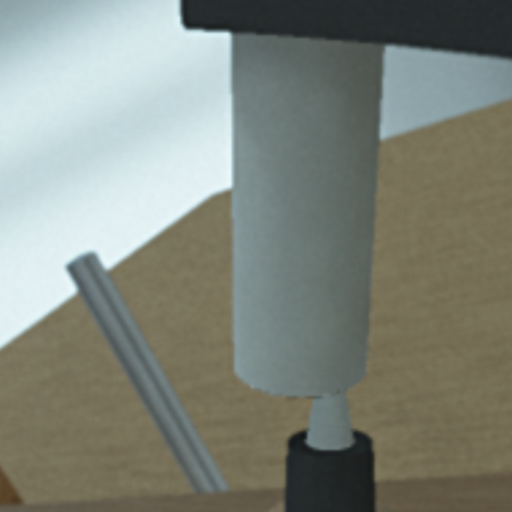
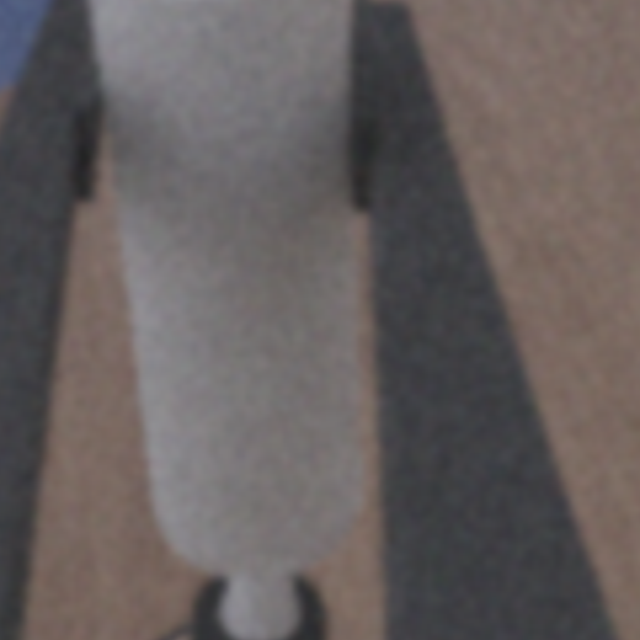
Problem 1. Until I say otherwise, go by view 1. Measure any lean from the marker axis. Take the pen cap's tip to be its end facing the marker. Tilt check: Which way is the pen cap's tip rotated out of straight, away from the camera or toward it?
The tip is rotated 9° away from the camera.
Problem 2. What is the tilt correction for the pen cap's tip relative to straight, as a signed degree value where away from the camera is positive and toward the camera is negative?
-9°
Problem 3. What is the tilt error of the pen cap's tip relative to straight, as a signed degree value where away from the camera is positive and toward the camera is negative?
+9°
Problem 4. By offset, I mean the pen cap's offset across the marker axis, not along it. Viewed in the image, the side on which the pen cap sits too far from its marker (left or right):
Left
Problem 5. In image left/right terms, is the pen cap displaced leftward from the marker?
Yes
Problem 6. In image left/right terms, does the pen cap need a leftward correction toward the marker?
No
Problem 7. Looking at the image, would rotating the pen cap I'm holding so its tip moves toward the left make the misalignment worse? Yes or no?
Yes
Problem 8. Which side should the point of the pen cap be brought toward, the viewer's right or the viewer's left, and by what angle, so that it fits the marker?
The viewer's right, 2°
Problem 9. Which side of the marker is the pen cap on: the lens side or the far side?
the far side
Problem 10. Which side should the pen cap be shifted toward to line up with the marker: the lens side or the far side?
the lens side
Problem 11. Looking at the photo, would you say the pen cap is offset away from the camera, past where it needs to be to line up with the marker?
Yes
